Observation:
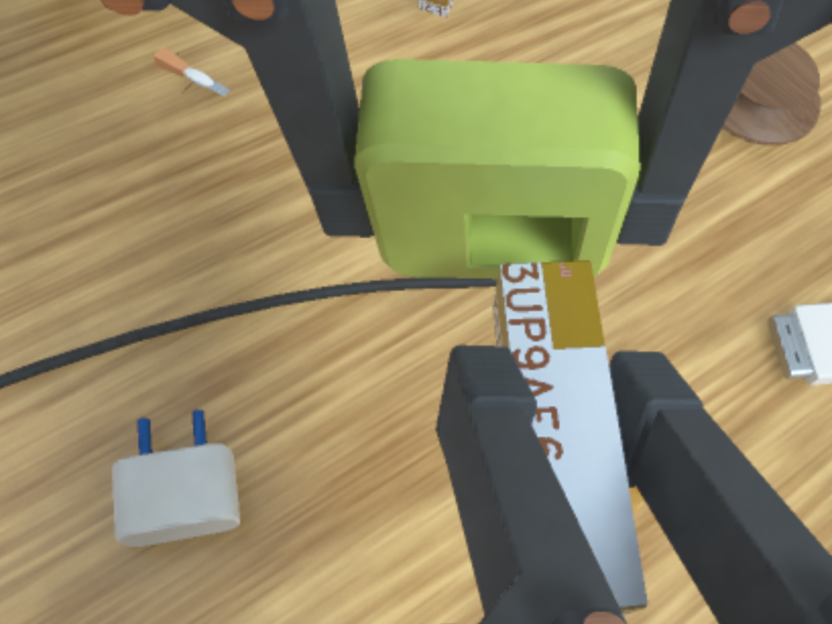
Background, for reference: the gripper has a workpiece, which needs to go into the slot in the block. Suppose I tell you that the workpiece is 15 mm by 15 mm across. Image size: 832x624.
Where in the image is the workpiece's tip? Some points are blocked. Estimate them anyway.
[539, 282]
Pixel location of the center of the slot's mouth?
[523, 244]
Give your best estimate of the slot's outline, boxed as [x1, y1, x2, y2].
[468, 216, 584, 269]
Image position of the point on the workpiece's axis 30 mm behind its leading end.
[562, 451]
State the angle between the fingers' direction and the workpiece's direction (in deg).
35 deg
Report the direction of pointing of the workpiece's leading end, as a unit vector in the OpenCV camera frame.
[-0.10, -0.92, 0.37]
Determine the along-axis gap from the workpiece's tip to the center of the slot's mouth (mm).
7.3 mm
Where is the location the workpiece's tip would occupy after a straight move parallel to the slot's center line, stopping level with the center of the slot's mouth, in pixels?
[539, 244]
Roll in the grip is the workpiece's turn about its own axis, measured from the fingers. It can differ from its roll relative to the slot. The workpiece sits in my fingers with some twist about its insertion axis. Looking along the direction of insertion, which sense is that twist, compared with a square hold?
Counterclockwise
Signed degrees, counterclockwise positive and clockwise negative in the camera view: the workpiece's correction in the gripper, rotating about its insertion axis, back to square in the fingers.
-13°
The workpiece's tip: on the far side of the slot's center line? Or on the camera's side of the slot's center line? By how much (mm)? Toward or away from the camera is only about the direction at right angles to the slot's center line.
Camera's side, 0.2 mm
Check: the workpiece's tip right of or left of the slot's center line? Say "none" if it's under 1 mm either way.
Right
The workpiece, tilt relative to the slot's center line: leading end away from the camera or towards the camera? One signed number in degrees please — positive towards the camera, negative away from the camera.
-3
